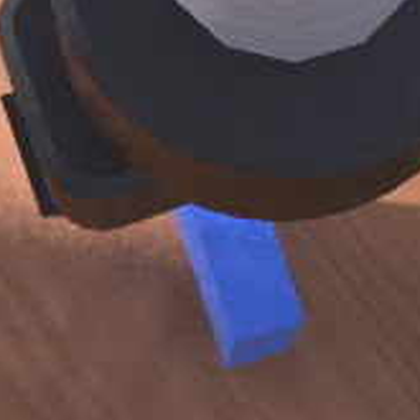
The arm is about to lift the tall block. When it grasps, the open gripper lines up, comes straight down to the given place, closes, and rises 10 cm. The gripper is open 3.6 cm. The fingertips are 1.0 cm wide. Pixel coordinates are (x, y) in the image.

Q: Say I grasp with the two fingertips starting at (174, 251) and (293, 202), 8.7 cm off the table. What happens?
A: The fingers miss it, and close on air.
